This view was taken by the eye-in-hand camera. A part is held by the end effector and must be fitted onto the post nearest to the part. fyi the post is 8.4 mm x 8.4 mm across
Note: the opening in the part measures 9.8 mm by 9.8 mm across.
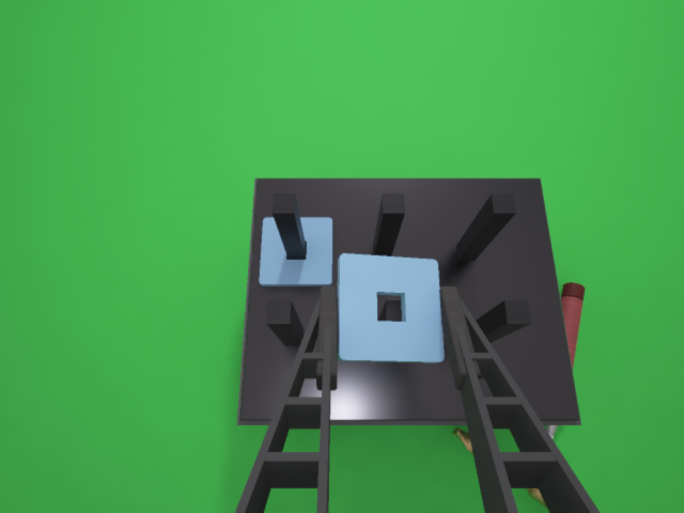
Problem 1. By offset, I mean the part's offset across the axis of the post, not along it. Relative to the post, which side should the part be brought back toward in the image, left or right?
Right

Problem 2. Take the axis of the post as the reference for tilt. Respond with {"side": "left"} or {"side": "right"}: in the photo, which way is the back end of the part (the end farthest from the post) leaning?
{"side": "right"}
